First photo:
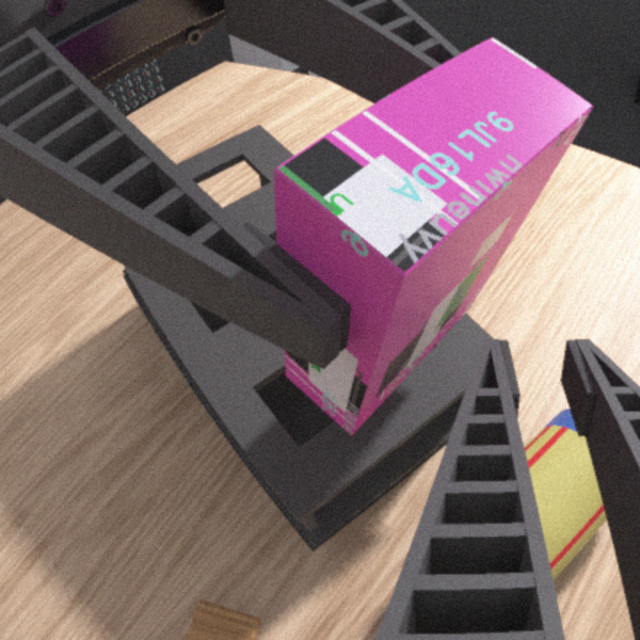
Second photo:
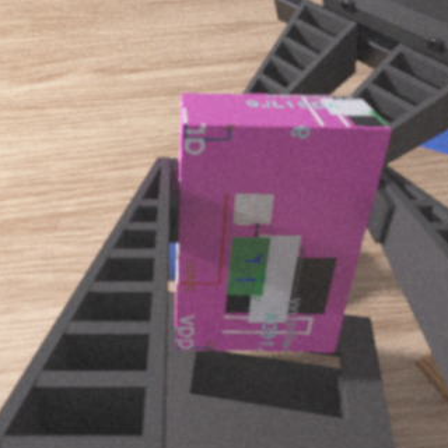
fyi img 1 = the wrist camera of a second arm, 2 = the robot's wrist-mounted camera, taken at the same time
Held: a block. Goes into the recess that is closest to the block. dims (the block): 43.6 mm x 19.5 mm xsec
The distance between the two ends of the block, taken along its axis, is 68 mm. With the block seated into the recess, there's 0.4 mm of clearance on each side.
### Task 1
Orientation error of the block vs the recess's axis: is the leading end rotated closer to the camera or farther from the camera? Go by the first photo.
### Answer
Farther

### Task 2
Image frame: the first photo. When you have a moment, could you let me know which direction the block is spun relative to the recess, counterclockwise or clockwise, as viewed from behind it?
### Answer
Counterclockwise

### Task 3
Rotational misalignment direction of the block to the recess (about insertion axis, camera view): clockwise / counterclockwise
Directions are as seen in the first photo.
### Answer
counterclockwise

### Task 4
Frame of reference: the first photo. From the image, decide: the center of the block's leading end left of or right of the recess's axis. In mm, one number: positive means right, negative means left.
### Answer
9

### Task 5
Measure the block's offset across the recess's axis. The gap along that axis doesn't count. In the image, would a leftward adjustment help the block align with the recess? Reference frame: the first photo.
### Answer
Yes

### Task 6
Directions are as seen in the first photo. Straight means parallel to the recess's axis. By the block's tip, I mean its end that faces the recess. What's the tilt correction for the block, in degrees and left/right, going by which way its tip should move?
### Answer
6° right
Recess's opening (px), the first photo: [346, 366]
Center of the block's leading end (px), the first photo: [383, 340]
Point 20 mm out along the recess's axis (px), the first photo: [343, 322]
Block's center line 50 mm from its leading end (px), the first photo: [429, 208]
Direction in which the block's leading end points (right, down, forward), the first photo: [-0.22, 0.40, 0.89]
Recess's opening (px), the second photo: [267, 371]
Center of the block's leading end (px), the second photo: [249, 324]
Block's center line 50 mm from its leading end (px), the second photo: [269, 176]
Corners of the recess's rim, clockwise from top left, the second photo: [198, 331], [341, 351], [349, 419], [189, 393]
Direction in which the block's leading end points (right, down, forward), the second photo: [-0.02, 0.89, 0.46]
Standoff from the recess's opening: 14 mm
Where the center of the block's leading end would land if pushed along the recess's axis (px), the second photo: [246, 349]
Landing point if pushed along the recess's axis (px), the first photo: [381, 368]

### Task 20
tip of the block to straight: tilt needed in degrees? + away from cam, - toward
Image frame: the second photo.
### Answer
+10°

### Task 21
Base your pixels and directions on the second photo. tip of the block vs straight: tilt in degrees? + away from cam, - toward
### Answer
-10°
